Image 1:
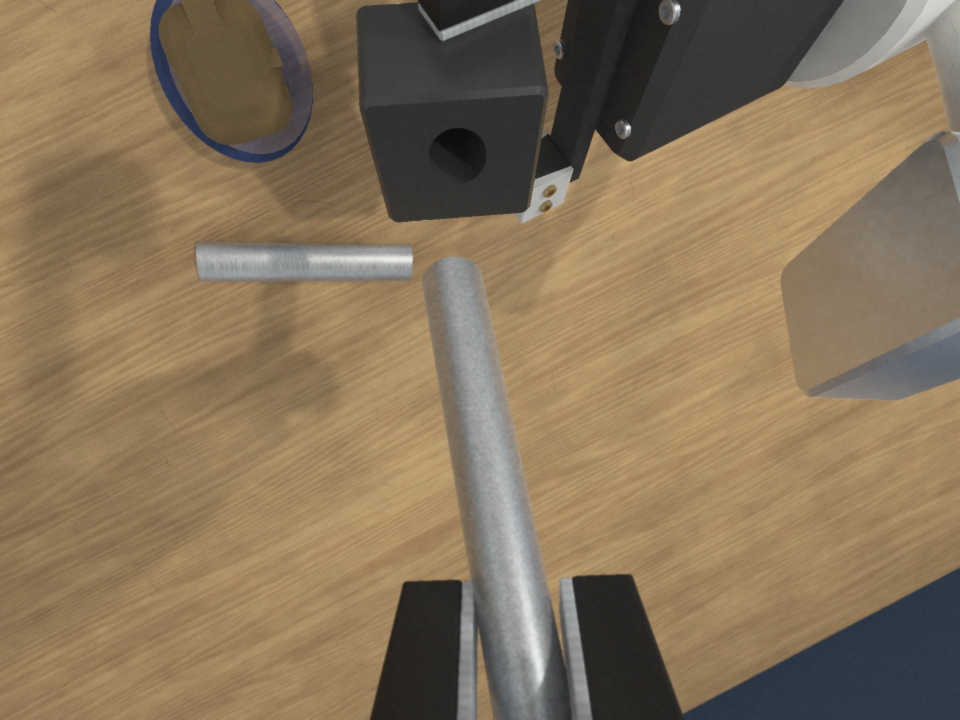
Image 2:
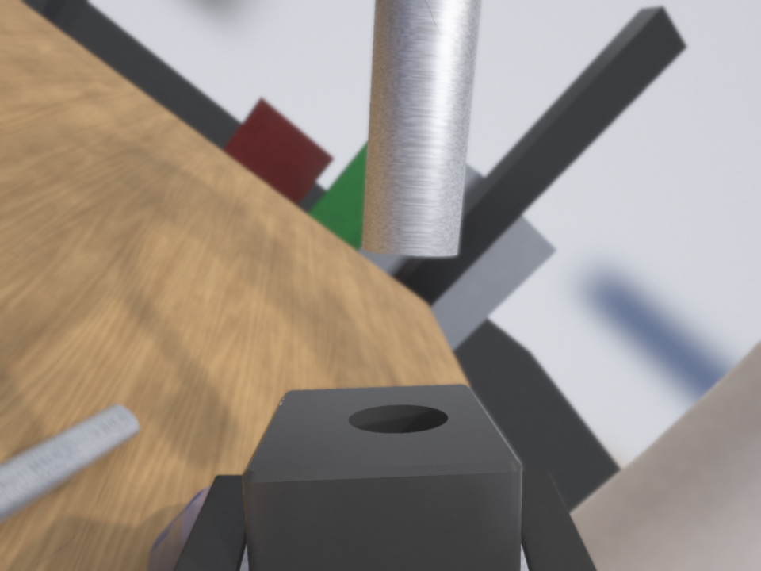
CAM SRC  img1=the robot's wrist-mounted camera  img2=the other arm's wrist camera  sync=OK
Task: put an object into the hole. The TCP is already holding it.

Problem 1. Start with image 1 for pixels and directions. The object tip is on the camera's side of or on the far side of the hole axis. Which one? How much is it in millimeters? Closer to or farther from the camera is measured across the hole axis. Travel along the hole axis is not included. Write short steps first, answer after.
Image 1: leading end at (452, 282), hole at (457, 158)
Image 2: leading end at (409, 251), hole at (398, 418)
Let g be the gap along the axis, d the offset away from image 1's camera, and s the offset to the right in image 1
s ≈ -3.2 mm
In image 1 it looks 22.0 mm out along the axis: 0.79 g + 0.61 d + 0.01 s = 22.0
In image 2 it looks 2.8 mm across the axis (right is positive): -1.0 d + 0.08 s = 2.8
Solving: g = 30.2 mm, d = -3.1 mm
Answer: 3.1 mm to the camera's side
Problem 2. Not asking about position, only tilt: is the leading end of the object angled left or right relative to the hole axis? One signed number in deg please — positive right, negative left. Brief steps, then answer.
Leading end at (452, 282)
50 mm back along its center line: (503, 553)
If it were straight, that would be at (476, 557)
The difference has a component of 27.5 px right
At about 6.21 px/mm, that's 27.5 / 6.21 = 4.4 mm
Its back end leans asin(4.4 / 50) = 5° that way, so its leading end points left
Answer: -5
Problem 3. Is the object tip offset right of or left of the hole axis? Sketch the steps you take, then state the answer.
Leading end at (452, 282), hole at (457, 158)
Gap along the axis ≈ 30.2 mm
Pushed straight in, it lands at (441, 149)
Its miss has a component of 15.5 px left
Scale that way ≈ 4.77 px/mm
Offset = 15.5 / 4.77 = 3.2 mm
Answer: Left
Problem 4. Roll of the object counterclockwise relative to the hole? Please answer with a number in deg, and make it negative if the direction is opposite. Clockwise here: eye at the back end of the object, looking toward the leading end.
4
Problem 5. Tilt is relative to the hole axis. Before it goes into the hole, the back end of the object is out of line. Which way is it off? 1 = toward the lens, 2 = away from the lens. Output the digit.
1
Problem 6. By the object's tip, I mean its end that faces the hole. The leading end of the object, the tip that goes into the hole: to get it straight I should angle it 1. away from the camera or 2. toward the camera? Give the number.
2
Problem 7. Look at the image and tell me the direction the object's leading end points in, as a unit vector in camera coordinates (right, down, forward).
[-0.18, -0.91, 0.37]
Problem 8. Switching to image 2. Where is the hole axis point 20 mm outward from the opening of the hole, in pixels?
(395, 310)
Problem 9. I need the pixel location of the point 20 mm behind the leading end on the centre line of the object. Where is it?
(418, 136)
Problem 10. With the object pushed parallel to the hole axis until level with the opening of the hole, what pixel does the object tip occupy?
(412, 410)
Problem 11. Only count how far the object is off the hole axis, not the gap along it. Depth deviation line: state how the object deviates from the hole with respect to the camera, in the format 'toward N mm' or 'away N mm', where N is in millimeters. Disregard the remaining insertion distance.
away 3.5 mm
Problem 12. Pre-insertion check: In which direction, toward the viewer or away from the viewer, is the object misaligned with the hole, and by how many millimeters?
Away from the viewer, 3.5 mm
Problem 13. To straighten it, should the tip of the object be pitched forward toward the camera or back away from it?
The tip should be pitched forward toward the camera.
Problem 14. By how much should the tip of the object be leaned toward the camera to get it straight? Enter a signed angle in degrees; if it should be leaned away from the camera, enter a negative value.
5°
